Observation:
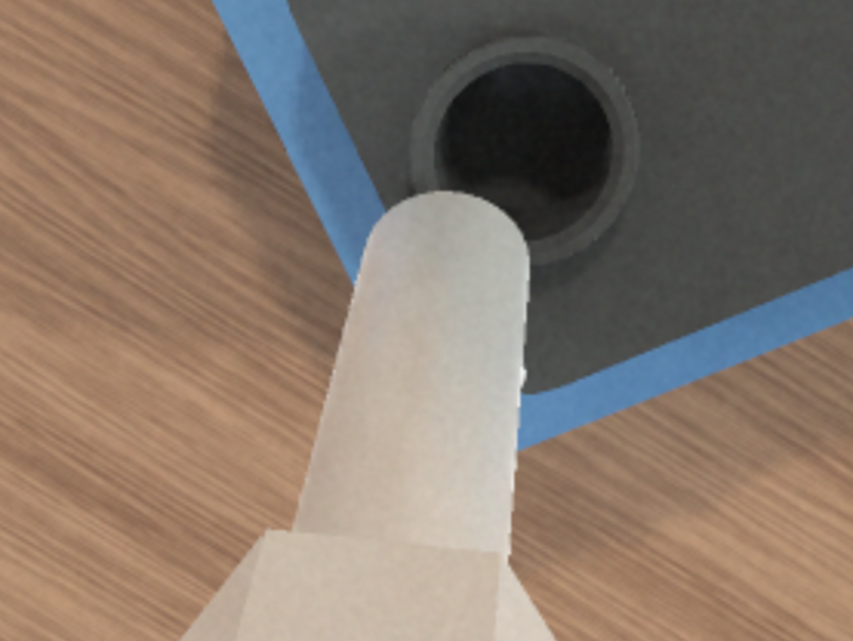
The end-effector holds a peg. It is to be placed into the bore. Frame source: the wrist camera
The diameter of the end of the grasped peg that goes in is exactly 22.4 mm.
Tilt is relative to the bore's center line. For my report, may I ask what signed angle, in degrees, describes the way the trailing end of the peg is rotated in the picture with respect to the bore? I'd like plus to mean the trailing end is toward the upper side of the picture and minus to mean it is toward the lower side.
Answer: -17°
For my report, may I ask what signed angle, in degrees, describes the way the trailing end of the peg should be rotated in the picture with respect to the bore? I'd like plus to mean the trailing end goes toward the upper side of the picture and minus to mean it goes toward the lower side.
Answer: +17°
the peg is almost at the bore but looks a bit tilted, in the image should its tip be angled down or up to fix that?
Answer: its tip should be angled down.
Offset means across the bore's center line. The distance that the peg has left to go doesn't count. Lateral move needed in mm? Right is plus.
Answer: 8.9 mm
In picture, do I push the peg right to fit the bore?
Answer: Yes
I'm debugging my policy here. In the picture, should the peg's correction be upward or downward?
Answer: Upward
